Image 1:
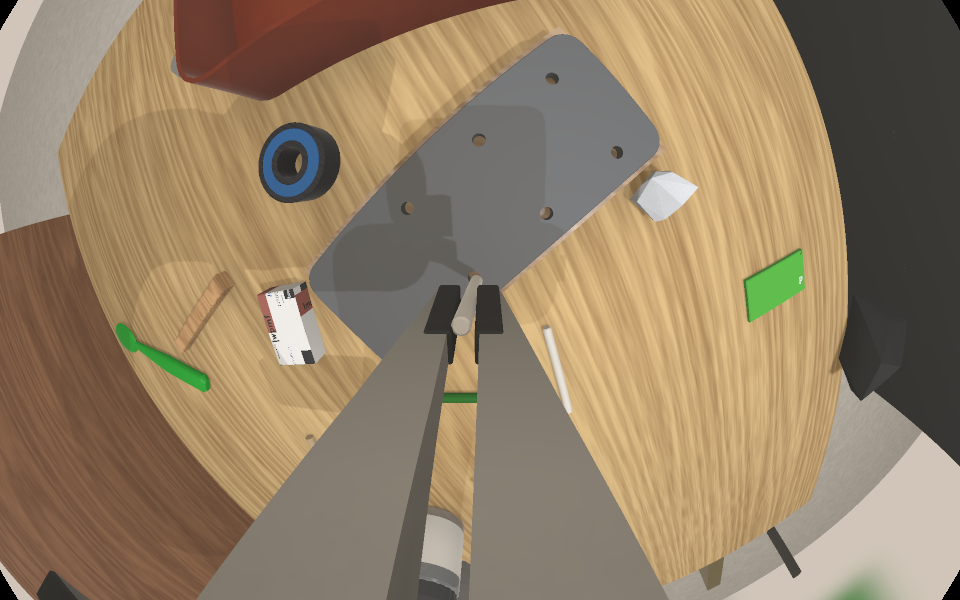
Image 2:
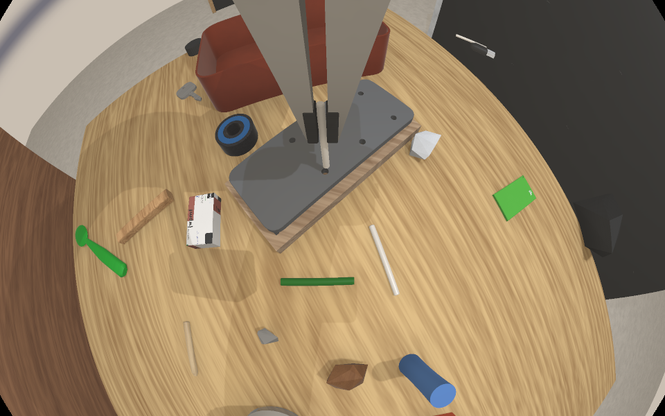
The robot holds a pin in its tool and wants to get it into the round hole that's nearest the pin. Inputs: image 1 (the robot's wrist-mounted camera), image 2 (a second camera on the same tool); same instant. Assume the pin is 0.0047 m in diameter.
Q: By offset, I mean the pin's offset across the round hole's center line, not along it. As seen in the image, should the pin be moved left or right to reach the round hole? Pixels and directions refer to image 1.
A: Left

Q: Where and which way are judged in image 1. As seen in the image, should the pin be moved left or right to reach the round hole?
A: Left

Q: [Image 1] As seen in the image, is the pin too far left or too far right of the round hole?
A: Too far right

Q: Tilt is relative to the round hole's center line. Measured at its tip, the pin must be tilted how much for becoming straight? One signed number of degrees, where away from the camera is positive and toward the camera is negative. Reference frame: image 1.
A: -4.8°

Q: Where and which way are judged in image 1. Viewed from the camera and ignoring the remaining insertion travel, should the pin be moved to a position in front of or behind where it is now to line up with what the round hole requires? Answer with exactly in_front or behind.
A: behind

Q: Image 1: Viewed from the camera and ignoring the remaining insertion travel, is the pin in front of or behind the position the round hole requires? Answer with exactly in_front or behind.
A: in_front

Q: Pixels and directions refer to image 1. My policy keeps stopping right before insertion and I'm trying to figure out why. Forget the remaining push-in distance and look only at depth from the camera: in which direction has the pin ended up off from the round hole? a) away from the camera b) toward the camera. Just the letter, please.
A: b

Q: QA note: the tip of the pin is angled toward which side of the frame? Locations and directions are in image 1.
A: Right

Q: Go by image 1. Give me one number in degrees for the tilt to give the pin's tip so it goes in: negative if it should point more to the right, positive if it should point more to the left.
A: +1.9°

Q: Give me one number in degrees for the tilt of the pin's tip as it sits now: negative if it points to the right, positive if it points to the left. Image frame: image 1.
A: -1.9°
